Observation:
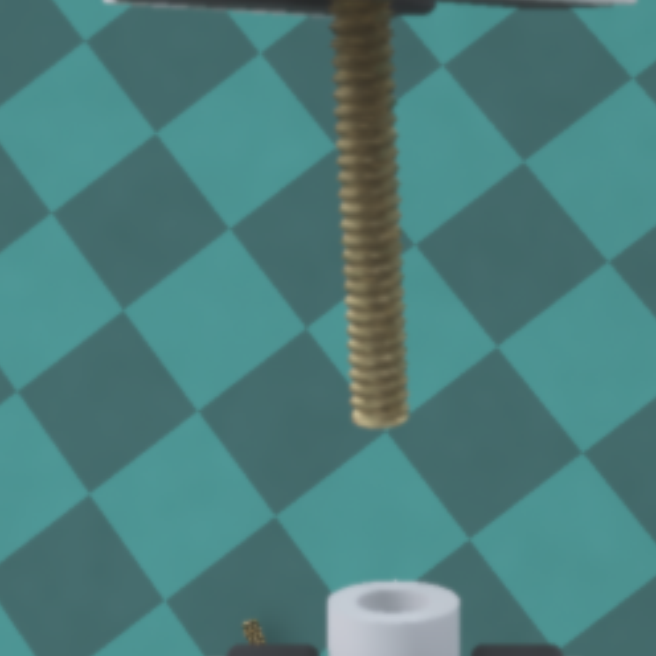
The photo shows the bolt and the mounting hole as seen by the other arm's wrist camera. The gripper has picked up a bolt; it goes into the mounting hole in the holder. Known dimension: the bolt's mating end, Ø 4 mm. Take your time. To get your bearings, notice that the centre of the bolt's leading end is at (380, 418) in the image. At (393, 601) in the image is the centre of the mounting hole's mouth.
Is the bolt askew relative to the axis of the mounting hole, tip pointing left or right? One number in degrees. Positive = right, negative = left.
2
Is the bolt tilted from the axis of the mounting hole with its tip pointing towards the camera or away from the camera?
Away
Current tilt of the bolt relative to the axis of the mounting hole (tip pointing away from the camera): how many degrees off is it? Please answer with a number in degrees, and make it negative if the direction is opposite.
10
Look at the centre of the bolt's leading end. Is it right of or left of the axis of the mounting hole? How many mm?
Left, 0.8 mm
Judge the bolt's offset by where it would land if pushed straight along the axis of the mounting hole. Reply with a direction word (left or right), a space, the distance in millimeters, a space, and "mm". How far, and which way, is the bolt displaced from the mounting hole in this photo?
left 0.8 mm
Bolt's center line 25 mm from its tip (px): (361, 25)
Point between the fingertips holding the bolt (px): (370, 2)
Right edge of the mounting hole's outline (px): (432, 600)
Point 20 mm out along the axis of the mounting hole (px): (391, 313)
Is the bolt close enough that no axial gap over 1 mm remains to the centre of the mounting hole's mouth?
No
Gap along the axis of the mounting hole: 13.1 mm
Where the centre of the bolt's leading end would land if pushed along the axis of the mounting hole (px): (382, 604)
